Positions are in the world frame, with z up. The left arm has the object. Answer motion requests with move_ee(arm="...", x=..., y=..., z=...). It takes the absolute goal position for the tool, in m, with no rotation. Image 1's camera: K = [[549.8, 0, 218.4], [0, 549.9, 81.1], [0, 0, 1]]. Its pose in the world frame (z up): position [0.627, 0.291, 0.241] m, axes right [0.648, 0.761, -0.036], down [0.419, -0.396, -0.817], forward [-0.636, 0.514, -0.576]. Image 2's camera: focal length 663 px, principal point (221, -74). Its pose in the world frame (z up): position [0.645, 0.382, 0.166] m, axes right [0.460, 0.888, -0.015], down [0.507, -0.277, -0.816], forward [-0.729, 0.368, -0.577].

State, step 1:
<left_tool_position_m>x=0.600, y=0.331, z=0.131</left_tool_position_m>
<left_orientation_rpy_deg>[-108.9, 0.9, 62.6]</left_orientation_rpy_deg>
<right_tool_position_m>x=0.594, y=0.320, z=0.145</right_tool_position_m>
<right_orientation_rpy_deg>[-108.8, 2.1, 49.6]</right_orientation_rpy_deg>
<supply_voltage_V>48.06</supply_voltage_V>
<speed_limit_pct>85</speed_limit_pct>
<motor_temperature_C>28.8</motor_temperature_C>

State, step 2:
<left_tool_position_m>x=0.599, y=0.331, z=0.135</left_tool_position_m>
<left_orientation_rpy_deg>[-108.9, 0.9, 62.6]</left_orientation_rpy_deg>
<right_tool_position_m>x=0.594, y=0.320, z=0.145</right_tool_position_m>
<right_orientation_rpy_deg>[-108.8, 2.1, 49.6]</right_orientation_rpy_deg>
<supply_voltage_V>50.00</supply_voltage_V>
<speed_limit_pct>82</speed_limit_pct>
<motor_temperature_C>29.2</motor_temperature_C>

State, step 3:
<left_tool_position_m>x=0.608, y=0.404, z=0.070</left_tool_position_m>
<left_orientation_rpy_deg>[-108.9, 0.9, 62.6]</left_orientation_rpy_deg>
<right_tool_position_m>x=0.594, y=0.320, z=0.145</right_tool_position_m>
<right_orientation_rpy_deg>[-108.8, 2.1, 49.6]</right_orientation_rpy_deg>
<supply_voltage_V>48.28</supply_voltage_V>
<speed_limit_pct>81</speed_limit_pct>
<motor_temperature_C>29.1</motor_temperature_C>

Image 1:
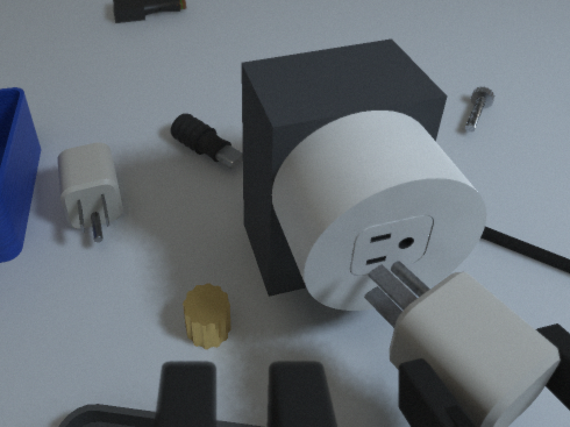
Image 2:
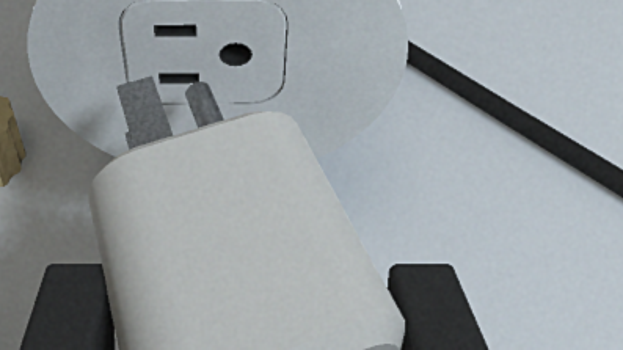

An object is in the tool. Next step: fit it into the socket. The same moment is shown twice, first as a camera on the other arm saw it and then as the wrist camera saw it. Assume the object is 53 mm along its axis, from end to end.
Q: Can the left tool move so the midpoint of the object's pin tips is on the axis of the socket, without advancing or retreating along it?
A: move_ee(arm="left", x=0.611, y=0.410, z=0.073)
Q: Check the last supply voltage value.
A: 48.28 V
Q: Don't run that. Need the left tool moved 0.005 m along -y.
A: move_ee(arm="left", x=0.608, y=0.399, z=0.070)
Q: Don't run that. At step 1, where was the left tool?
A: x=0.600, y=0.331, z=0.131
